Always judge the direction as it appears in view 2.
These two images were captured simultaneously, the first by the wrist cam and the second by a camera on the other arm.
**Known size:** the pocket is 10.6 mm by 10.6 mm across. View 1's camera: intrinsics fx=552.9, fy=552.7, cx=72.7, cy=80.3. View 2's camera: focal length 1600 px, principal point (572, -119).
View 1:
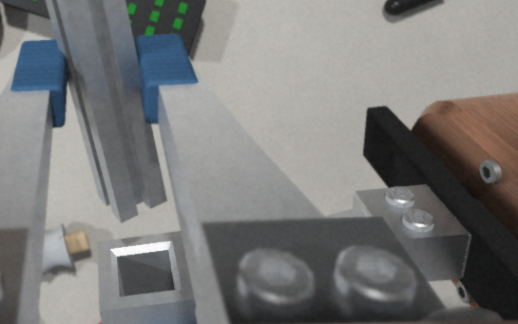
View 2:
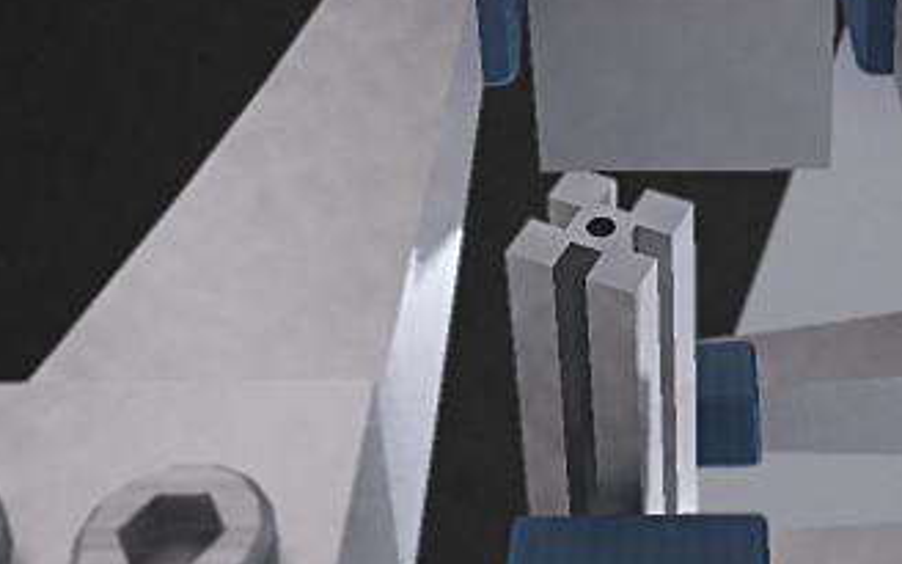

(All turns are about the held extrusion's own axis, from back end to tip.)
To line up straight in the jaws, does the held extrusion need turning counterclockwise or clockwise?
counterclockwise
